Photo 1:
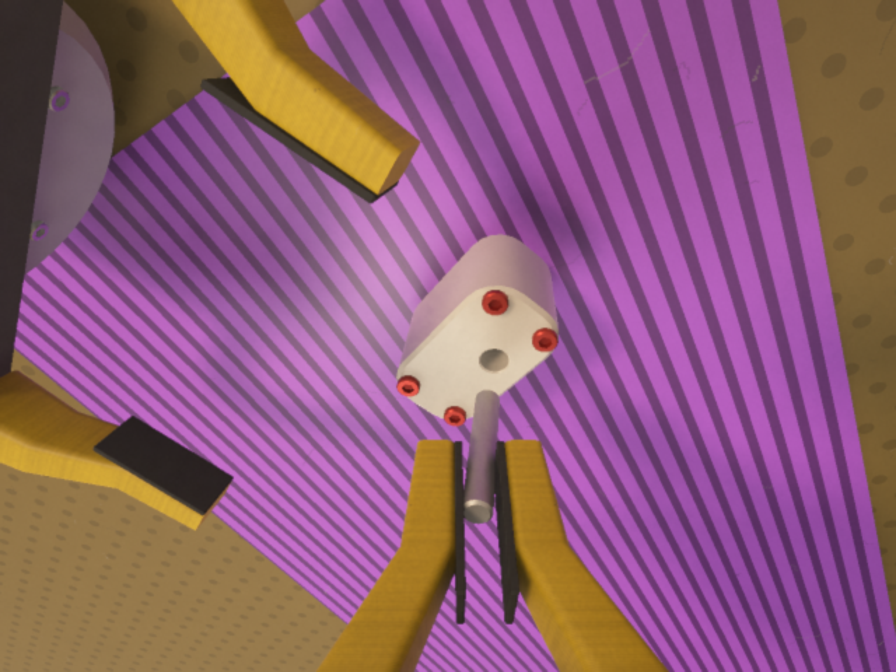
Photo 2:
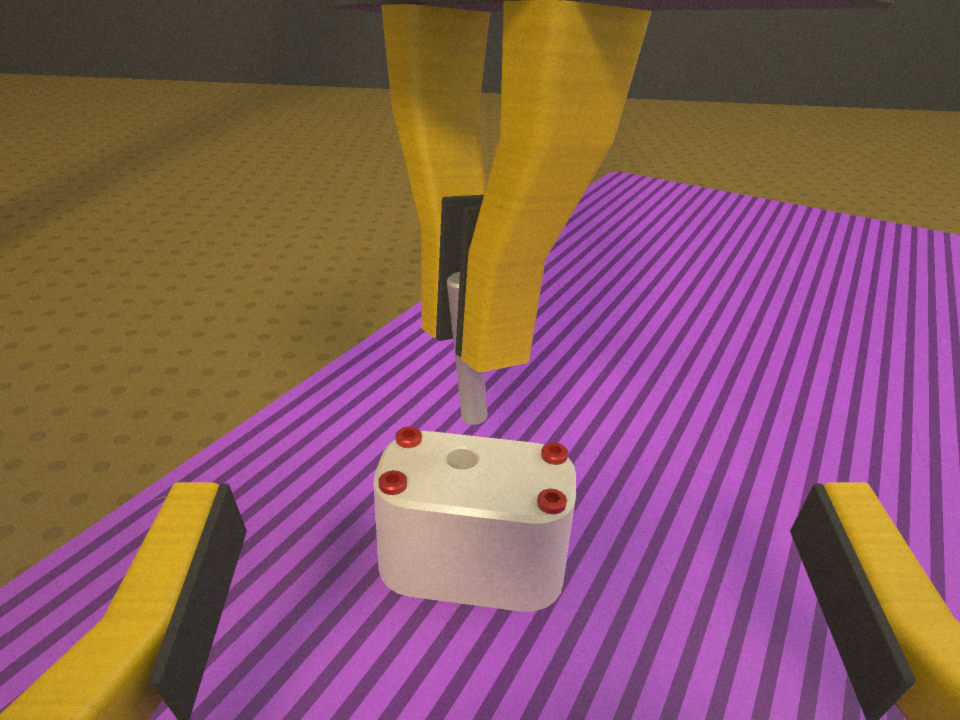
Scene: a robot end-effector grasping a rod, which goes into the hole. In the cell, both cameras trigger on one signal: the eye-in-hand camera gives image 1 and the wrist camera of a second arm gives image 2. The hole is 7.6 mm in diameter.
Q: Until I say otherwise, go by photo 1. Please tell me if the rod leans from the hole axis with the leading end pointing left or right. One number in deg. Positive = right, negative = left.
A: 1

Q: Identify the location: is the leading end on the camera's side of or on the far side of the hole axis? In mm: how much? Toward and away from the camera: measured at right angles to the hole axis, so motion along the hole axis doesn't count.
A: far side, 2 mm

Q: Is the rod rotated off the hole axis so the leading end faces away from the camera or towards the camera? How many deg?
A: away, 8°

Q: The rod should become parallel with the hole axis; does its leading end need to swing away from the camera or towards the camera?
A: towards
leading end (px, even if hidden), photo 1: (487, 398)
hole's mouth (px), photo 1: (494, 361)
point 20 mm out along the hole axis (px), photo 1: (492, 414)
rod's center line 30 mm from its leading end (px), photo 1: (479, 484)
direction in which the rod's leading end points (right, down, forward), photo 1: [0.12, -0.46, 0.88]
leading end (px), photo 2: (474, 417)
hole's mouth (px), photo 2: (462, 457)
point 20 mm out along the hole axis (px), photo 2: (464, 389)
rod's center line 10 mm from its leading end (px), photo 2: (471, 384)
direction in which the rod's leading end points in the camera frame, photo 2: [0.06, 0.80, 0.59]
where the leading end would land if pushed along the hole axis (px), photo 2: (473, 457)
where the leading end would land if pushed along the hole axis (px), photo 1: (489, 367)

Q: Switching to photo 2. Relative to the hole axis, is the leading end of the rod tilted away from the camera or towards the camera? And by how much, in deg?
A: away, 5°

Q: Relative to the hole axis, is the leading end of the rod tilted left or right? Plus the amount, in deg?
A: right, 6°

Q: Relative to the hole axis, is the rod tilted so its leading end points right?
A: yes
